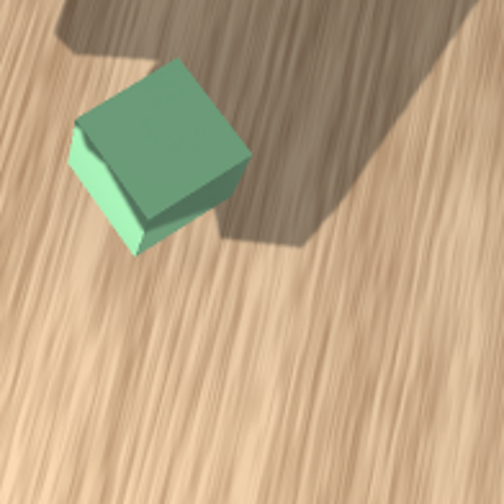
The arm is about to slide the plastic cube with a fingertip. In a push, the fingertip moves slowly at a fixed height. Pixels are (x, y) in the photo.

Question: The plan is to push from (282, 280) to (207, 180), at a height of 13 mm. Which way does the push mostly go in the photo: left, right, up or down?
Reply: up

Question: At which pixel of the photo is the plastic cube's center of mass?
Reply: (156, 158)

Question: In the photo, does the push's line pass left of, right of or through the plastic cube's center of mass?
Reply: Right of it

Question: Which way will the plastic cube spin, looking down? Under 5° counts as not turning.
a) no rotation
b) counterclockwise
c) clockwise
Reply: b
